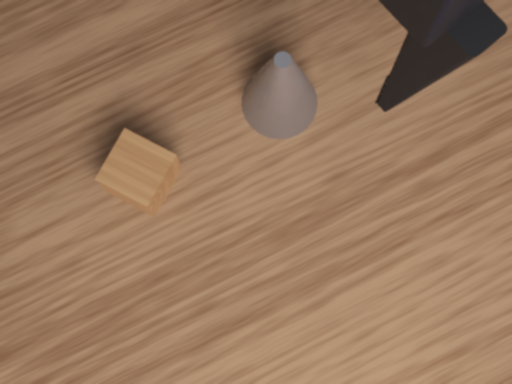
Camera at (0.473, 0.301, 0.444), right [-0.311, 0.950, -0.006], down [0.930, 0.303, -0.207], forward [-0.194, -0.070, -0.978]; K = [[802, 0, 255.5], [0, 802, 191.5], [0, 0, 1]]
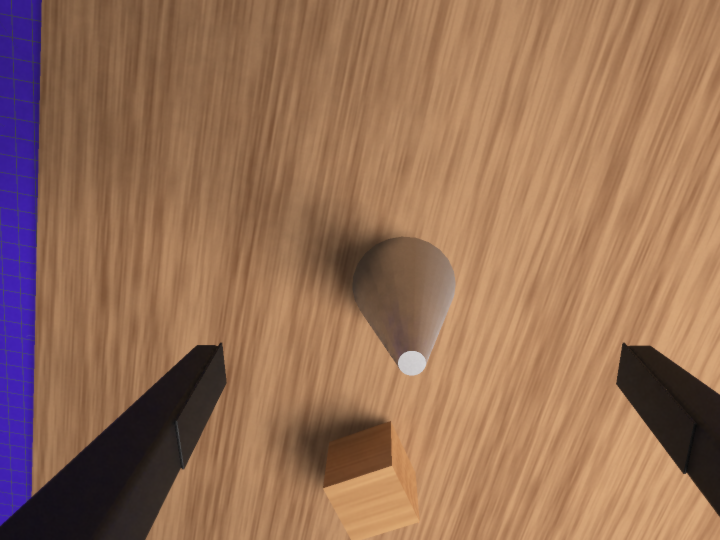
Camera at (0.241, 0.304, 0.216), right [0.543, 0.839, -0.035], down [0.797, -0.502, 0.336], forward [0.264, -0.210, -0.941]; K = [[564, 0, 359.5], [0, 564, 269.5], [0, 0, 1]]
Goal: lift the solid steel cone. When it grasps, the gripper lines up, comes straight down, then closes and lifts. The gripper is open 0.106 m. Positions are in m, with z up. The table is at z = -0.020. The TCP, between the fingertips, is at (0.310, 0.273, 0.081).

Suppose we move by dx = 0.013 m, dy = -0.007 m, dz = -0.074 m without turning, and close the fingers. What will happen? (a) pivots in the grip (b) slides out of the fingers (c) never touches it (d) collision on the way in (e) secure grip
e
